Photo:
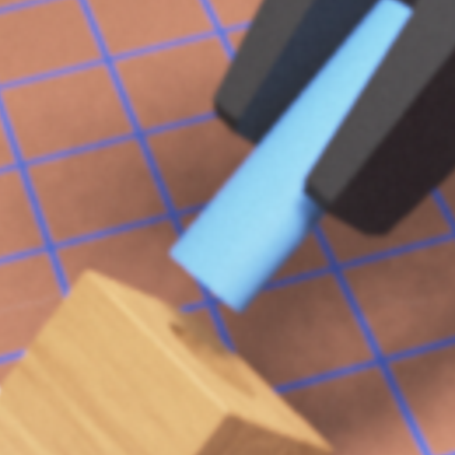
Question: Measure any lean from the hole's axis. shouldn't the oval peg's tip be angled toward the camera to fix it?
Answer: no
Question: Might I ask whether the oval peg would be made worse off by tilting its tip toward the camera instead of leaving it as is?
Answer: Yes
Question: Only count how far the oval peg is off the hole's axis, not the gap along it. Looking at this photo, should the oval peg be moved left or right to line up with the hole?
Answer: It should be moved right.
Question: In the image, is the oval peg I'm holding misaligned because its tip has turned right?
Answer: No
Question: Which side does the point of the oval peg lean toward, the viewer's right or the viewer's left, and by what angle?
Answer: The viewer's left, 3.2°
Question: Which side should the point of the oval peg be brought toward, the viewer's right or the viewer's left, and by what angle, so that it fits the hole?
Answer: The viewer's right, 3.2°
